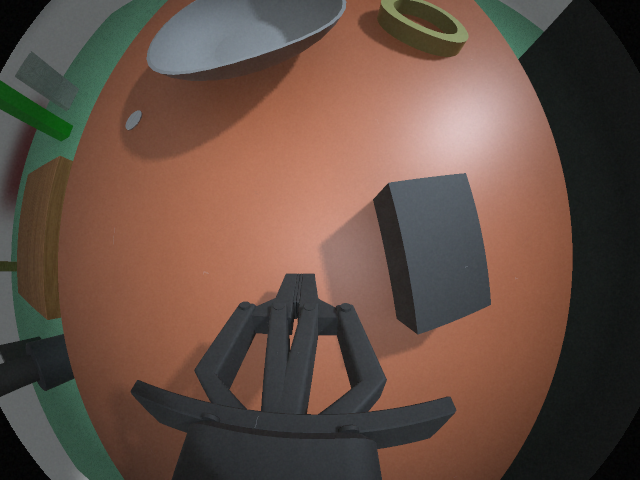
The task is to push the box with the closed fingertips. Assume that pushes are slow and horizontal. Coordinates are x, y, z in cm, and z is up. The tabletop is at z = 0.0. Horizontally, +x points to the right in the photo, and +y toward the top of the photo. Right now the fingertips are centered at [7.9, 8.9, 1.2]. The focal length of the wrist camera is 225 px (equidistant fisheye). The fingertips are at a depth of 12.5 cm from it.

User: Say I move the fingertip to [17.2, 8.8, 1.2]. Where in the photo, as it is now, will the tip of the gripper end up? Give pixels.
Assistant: [448, 278]

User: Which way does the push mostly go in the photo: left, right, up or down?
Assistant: right

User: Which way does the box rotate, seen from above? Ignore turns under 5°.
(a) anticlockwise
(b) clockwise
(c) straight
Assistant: a

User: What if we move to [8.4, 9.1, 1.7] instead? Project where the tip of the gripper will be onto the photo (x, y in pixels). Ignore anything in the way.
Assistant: [307, 279]

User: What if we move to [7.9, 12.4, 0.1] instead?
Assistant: [302, 222]

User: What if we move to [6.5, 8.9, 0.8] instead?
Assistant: [276, 280]

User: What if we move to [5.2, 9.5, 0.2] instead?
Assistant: [258, 269]

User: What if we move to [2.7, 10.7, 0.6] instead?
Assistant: [220, 249]
